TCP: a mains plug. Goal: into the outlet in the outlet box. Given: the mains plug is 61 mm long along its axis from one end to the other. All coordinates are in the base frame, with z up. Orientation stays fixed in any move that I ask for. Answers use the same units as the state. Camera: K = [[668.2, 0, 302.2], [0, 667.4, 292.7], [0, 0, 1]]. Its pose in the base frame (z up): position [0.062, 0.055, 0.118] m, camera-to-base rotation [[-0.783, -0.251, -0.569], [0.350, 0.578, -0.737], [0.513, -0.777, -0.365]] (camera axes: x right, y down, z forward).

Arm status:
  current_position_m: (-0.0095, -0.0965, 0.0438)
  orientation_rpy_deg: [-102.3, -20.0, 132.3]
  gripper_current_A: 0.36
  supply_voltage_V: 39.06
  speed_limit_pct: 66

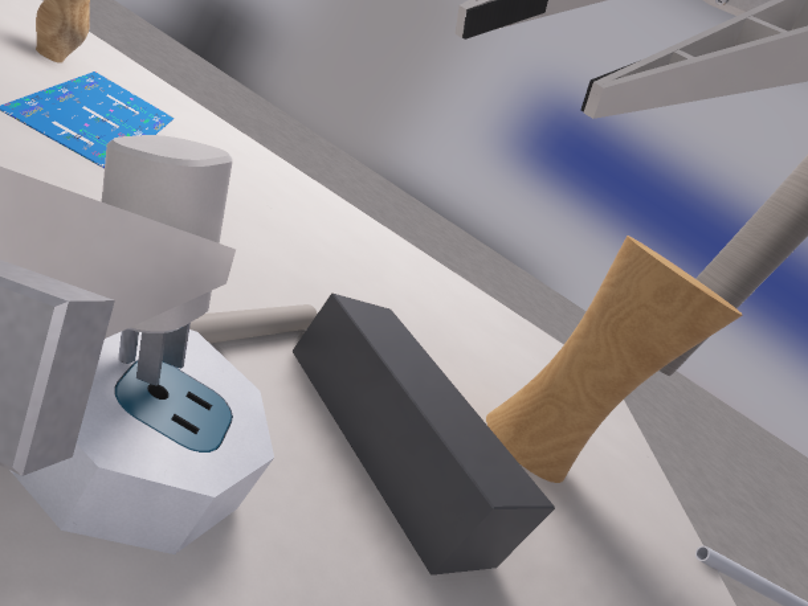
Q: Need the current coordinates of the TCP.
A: (-0.0095, -0.0965, 0.0438)

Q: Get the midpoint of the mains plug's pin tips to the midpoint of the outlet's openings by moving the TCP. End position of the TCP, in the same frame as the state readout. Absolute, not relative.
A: (-0.0187, -0.0875, 0.0410)
